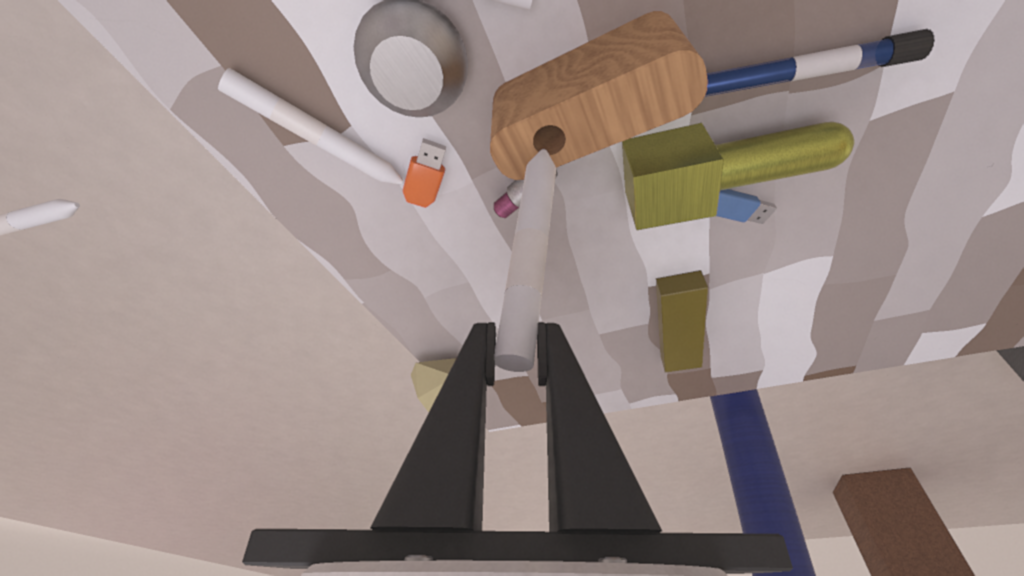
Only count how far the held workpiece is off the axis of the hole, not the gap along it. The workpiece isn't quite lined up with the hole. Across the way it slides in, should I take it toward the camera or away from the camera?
away
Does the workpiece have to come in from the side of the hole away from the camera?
No
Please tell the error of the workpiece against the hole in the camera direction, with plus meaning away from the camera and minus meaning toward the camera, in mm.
-2.5 mm
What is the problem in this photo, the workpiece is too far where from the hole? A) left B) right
A
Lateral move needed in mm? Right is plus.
2.6 mm
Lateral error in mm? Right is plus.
-2.6 mm
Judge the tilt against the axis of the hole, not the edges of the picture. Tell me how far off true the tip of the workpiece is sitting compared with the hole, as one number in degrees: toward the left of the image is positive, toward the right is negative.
-9°
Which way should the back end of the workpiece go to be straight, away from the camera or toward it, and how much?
Toward the camera, 6 degrees.
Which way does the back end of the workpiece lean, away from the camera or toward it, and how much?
Away from the camera, 6 degrees.
